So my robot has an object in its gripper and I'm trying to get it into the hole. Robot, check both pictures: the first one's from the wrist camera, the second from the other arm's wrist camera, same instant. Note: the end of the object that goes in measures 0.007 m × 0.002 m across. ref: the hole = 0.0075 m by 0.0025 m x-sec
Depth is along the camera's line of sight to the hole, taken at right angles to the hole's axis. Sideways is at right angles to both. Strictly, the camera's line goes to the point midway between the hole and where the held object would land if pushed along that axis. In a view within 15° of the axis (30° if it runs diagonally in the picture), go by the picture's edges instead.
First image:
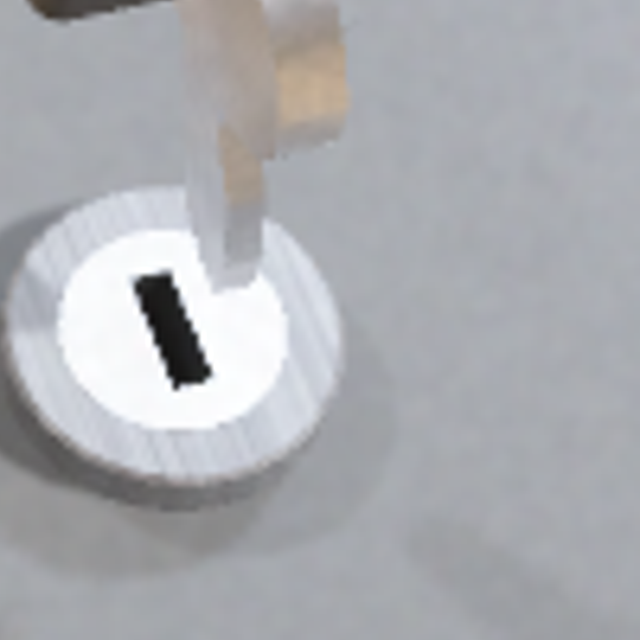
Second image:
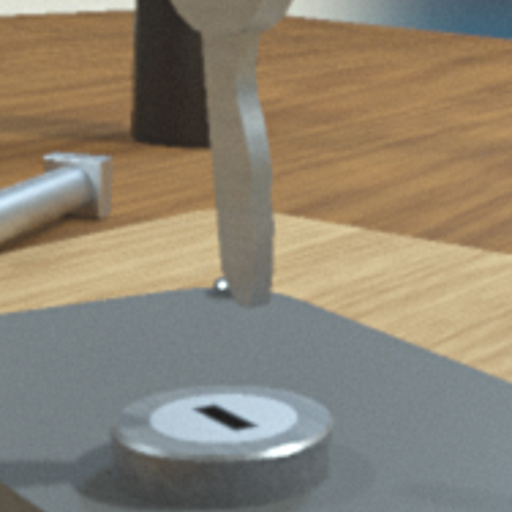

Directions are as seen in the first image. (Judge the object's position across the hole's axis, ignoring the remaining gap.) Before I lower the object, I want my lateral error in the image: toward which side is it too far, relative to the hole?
The right.

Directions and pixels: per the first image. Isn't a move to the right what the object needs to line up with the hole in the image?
No

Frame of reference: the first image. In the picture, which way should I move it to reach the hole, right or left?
left

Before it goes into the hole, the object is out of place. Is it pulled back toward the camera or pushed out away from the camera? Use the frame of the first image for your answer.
Pulled back

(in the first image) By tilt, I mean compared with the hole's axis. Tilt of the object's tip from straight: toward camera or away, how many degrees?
Toward, 2°

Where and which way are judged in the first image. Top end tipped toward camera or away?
away

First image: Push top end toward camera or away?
toward

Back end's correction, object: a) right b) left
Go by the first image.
a

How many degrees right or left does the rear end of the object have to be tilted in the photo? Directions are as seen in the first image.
6° right.

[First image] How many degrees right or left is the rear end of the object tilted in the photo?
6° left.
